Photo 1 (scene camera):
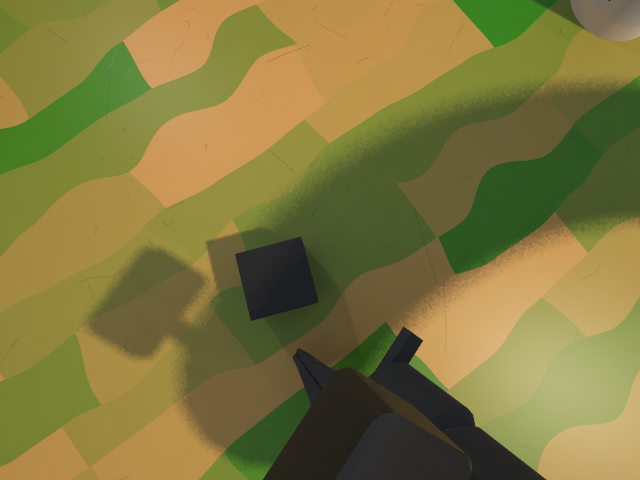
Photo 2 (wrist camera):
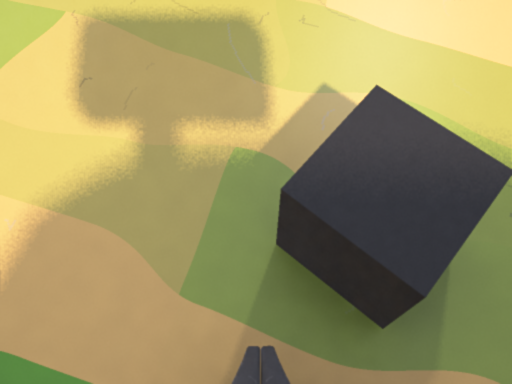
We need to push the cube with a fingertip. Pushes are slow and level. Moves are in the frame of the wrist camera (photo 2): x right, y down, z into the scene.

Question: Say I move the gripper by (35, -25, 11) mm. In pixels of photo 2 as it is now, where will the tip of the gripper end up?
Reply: (383, 261)

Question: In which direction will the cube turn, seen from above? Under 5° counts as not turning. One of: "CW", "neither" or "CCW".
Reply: CCW

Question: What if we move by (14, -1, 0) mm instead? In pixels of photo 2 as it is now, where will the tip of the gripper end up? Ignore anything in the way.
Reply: (313, 361)

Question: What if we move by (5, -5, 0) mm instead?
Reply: (279, 345)
